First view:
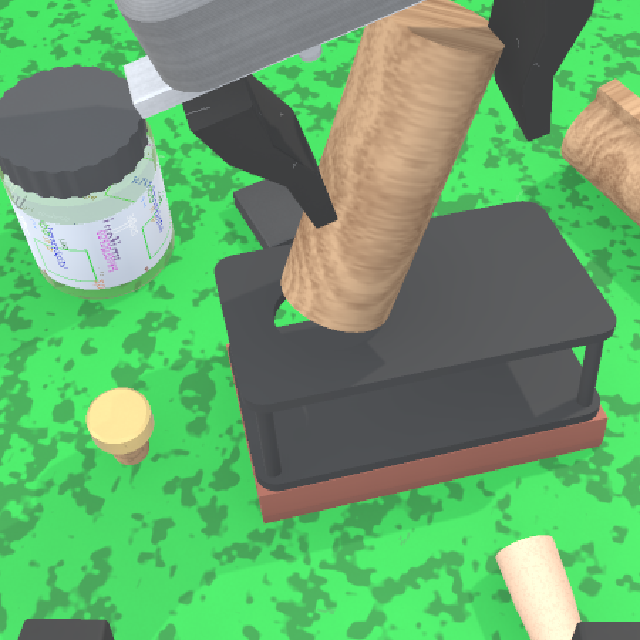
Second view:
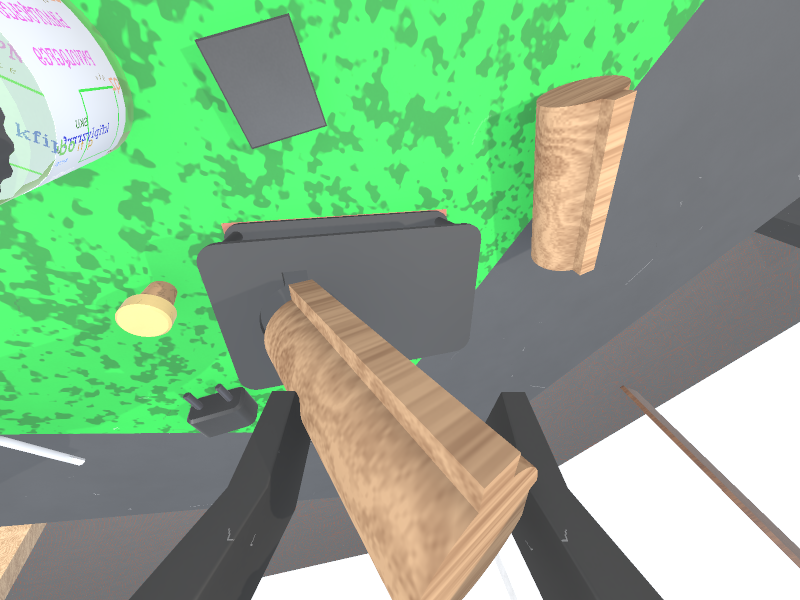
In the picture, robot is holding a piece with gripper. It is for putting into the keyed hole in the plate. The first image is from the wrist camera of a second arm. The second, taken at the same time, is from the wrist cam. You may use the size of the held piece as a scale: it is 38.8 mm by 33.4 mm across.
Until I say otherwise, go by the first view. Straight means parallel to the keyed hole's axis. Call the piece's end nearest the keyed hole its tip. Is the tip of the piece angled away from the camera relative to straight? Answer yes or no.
no

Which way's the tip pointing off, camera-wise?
Toward the camera.

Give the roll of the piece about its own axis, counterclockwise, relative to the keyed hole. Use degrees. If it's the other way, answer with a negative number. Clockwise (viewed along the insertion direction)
-1.2

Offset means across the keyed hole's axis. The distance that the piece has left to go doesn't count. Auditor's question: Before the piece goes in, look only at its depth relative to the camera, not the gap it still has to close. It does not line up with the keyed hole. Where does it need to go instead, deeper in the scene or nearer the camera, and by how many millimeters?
Deeper in the scene, 1.2 mm

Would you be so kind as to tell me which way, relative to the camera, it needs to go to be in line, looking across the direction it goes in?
Away from the camera

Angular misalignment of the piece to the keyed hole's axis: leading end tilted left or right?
left

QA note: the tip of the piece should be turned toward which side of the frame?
Right
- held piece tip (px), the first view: (335, 294)
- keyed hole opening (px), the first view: (329, 310)
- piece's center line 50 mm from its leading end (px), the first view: (391, 148)
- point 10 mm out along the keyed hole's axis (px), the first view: (327, 285)
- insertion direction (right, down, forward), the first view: [0.05, 0.74, 0.67]
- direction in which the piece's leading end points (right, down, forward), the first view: [-0.30, 0.76, 0.58]
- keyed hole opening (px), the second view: (304, 320)
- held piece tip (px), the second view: (309, 332)
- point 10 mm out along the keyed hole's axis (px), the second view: (303, 333)
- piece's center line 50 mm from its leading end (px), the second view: (374, 413)
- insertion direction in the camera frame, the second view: [-0.27, -0.43, 0.86]
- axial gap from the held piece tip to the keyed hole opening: 7.3 mm
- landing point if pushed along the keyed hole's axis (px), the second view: (309, 323)
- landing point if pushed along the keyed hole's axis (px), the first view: (337, 312)

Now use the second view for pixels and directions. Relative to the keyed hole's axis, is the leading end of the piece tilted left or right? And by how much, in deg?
left, 20.3°
